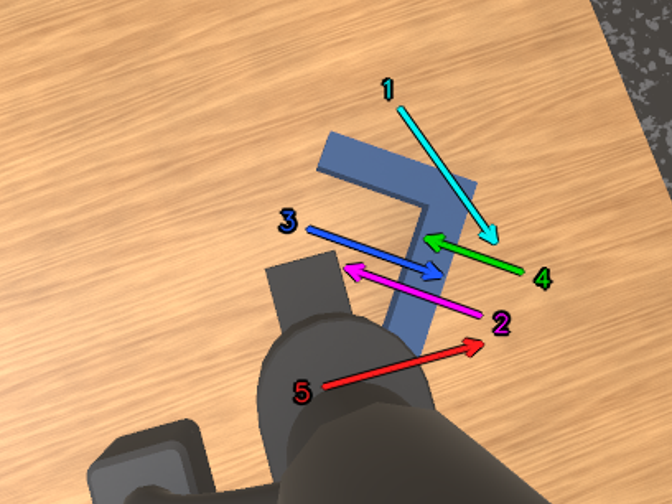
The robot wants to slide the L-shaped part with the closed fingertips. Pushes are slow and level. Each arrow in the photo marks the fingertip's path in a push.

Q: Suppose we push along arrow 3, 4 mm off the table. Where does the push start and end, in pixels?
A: From (309, 229) to (439, 275)

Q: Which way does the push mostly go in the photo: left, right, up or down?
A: right

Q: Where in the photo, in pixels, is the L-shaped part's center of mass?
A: (406, 232)

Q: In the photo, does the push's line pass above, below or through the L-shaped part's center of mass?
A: Below it

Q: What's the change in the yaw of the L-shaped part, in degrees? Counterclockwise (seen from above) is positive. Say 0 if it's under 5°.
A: 21
